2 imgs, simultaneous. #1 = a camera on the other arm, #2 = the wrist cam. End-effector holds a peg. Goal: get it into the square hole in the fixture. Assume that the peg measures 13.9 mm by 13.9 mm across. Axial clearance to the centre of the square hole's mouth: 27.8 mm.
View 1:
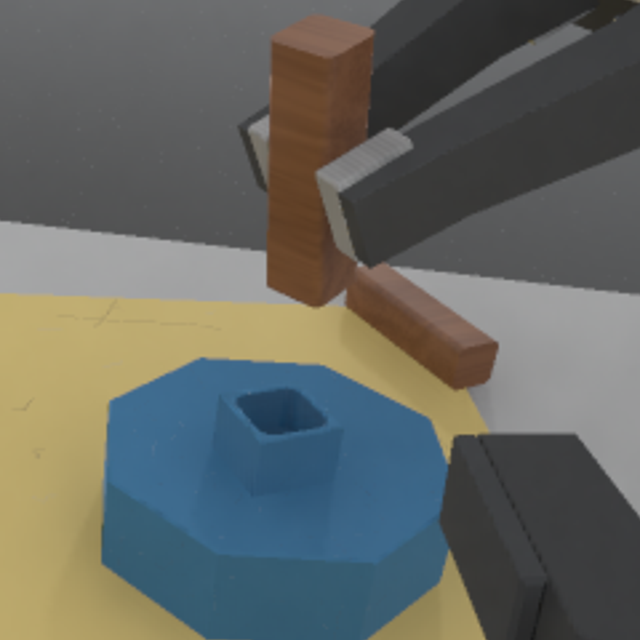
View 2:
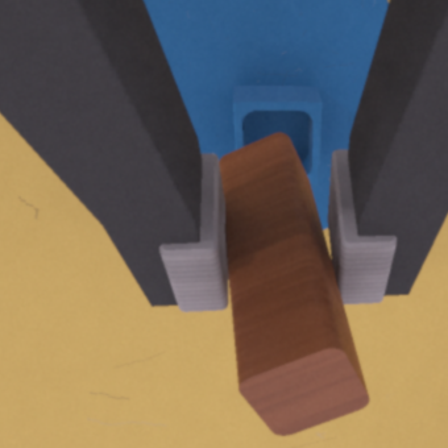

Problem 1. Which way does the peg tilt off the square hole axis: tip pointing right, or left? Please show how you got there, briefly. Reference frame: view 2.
Tip at (265, 174)
50 mm back along its center line: (304, 383)
If it were straight, that would be at (275, 336)
The difference has a component of 24.4 px right
At about 8.06 px/mm, that's 24.4 / 8.06 = 3.0 mm
Its rear end leans asin(3.0 / 50) = 3° that way, so its tip points left
So: left
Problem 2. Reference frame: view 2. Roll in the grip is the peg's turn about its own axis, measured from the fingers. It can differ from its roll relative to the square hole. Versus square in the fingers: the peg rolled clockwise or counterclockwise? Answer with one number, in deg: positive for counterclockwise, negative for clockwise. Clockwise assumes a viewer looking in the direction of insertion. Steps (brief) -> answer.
Across its tip, its midline runs from (231, 189) to (300, 160)
Square in the fingers, that would run from (227, 177) to (302, 171)
So it's rolled about 21° counterclockwise
So: +21
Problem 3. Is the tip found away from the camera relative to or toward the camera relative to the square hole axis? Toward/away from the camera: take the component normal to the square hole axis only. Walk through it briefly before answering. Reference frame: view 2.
View 2: tip at (265, 174), square hole at (278, 146)
View 1: tip at (311, 281), square hole at (280, 409)
Let g be the gap along the axis, d the offset away from view 2's camera, and s the offset to the right in view 2
s ≈ -3.1 mm
In view 2 it looks 4.9 mm out along the axis: 0.34 g + 0.94 d + 0.03 s = 4.9
In view 1 it looks 26.5 mm out along the axis: 0.85 g - 0.33 d - 0.42 s = 26.5
Solving: g = 27.8 mm, d = -4.7 mm
So: toward
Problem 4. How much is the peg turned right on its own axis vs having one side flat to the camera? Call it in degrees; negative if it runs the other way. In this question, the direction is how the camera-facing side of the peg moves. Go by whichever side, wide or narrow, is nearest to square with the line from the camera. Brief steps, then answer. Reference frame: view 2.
Across its tip, its midline runs from (231, 189) to (300, 160)
Square to the camera, that would run from (228, 181) to (302, 168)
So it's rolled about 15° left
So: -15
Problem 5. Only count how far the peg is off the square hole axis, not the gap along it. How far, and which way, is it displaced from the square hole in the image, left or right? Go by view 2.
3.1 mm left
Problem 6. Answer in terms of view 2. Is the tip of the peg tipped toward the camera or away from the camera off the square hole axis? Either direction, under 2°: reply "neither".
toward
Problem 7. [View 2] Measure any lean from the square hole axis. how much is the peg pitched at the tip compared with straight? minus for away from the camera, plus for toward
+10°
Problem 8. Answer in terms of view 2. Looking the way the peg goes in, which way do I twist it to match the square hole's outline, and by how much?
Clockwise, 24°
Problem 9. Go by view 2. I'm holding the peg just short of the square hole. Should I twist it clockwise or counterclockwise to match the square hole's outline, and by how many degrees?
Clockwise, 24 degrees.
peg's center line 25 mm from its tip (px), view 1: (316, 172)
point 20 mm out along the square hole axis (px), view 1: (294, 326)
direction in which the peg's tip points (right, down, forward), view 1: [0.07, 0.76, 0.64]
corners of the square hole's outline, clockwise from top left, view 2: (241, 111), (313, 111), (312, 178), (244, 179)
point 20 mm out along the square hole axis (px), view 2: (282, 180)
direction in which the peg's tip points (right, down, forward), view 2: [-0.17, -0.69, 0.70]
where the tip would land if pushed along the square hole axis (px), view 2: (262, 126)
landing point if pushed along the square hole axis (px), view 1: (291, 398)
